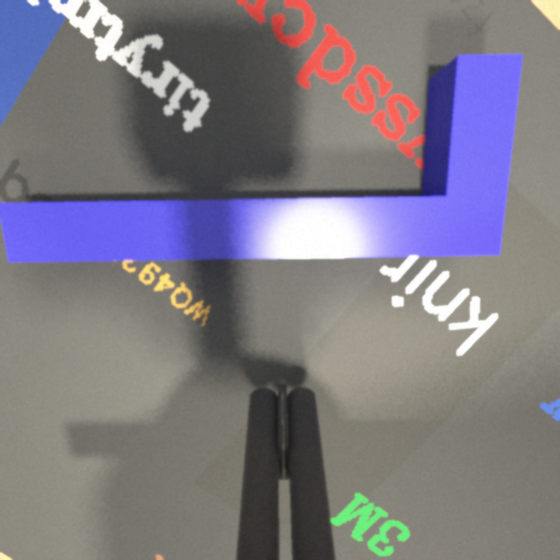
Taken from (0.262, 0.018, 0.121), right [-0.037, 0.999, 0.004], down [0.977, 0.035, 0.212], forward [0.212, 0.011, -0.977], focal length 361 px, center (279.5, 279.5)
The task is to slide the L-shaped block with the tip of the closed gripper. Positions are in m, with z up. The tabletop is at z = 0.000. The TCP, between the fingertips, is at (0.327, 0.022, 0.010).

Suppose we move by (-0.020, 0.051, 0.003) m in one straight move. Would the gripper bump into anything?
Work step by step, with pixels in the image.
Path of the gripper's tip: (282, 400) to (443, 353)
Height above the table: 0.010 m to 0.013 m
Nothing is in the way.
Answer: No.

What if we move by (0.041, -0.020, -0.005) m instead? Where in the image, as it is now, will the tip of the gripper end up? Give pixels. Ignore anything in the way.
(224, 492)

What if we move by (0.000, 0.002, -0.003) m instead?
(287, 396)
